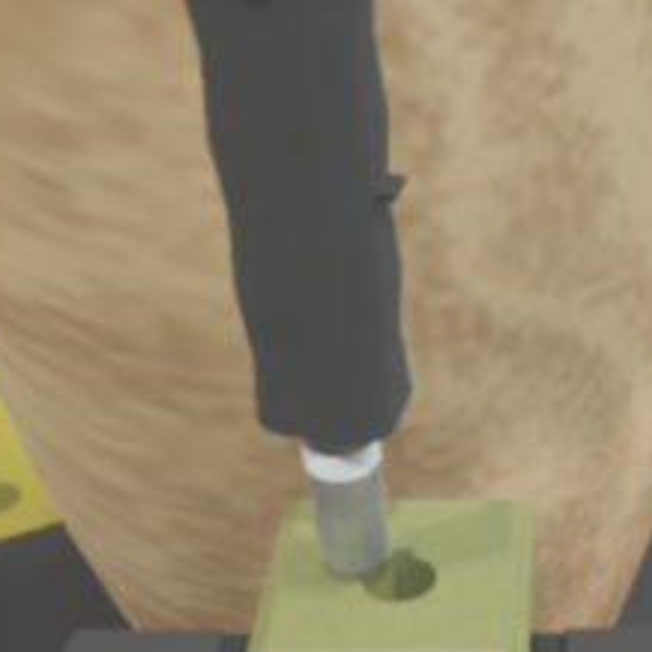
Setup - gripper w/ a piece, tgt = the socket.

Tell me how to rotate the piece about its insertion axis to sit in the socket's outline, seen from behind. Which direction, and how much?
Counterclockwise, 11.7 degrees
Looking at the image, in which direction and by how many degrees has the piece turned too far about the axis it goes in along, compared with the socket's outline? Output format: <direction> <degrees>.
clockwise 11.7
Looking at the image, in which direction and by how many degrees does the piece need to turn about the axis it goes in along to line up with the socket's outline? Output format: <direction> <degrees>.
counterclockwise 11.7
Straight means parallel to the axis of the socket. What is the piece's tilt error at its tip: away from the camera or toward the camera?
The tip is off by 8.1° away from the camera.
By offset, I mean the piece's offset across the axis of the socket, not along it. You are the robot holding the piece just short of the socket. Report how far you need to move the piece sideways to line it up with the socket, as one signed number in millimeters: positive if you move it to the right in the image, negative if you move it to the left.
+2.0 mm
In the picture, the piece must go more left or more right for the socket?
More right
